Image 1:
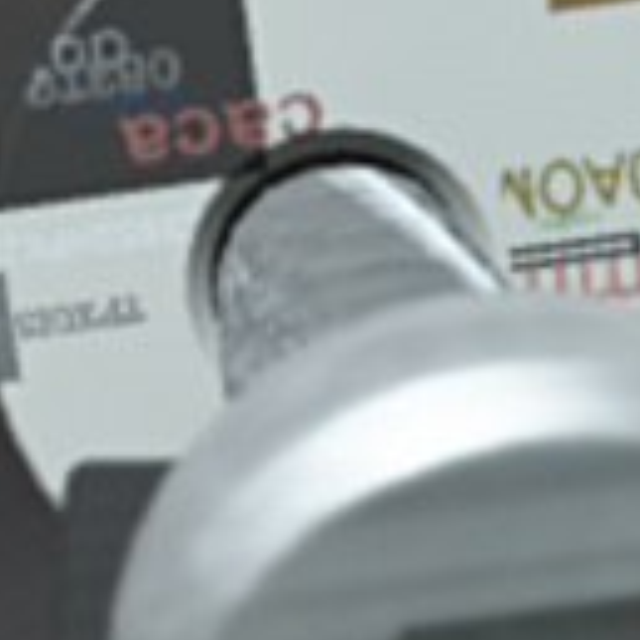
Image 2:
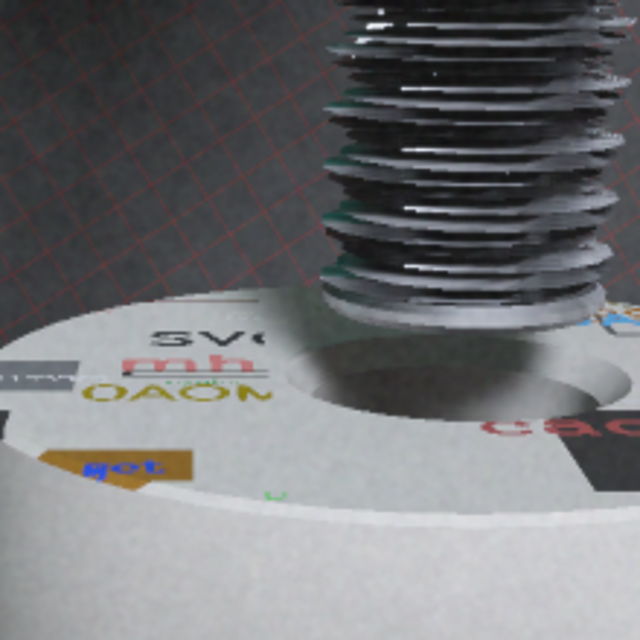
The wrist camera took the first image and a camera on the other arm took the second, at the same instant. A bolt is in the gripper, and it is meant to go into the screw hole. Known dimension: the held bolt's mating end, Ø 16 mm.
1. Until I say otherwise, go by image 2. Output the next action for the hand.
It's lined up and straight, so push it straight in.
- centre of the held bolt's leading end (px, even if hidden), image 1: (345, 293)
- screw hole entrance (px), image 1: (341, 283)
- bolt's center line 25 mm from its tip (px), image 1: (373, 362)
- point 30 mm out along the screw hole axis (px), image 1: (375, 361)
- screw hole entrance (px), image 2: (456, 374)
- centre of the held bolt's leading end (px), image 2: (461, 305)
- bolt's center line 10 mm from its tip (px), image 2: (475, 110)
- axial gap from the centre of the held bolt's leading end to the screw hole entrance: 0.38 cm
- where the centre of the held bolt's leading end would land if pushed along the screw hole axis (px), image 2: (456, 374)
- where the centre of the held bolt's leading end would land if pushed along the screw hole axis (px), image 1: (341, 284)
